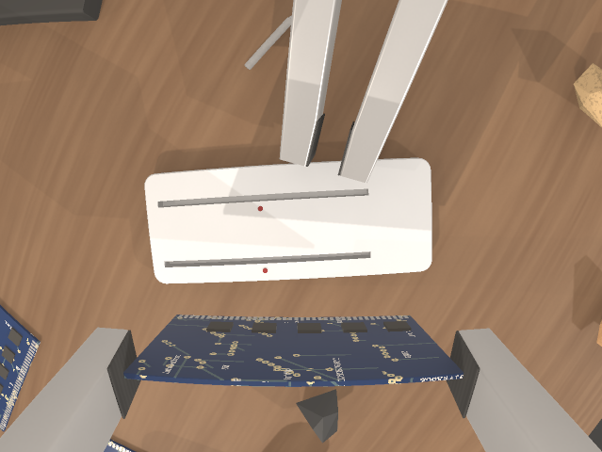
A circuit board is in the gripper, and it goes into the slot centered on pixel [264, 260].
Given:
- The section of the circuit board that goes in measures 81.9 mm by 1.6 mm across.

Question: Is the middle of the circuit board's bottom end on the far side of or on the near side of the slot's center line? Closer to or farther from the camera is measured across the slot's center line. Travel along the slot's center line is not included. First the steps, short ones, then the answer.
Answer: Leading end at [293, 319], slot at [264, 260]
Gap along the axis ≈ 23.9 mm
Pushed straight in, it lands at [296, 296]
Its miss has a component of 26.5 px to the far side
Scale that way ≈ 2.43 px/mm
Offset = 26.5 / 2.43 = 10.9 mm
Answer: Far side
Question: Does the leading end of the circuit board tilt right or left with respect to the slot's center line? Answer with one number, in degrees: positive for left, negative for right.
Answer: +1
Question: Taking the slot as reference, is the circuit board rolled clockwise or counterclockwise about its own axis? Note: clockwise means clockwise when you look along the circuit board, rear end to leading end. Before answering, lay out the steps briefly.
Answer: Across its leading end, its midline runs from [182, 316] to [404, 317]
Matched to the slot, that would run from [182, 323] to [404, 310]
So it's rolled about 4° clockwise
Answer: Clockwise
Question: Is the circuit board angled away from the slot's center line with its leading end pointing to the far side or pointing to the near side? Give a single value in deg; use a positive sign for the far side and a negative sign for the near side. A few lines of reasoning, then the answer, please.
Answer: If it were straight, the circuit board would be seen about 22° from end-on
It's seen about 17° from end-on
Its rear end leans 22 - 17 = 5° to the near side, so its leading end points to the far side
Answer: +5
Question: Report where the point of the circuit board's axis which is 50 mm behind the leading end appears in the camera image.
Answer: [293, 380]
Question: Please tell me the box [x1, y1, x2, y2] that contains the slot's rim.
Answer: [166, 251, 368, 267]
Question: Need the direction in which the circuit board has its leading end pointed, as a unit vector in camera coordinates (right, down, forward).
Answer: [-0.05, -0.07, 1.00]
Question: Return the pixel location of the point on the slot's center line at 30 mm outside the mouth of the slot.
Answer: [253, 282]
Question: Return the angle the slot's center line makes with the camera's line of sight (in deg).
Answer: 15 deg
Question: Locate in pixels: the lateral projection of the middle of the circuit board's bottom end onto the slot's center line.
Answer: [256, 277]
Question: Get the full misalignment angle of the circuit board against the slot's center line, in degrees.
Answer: 6 deg
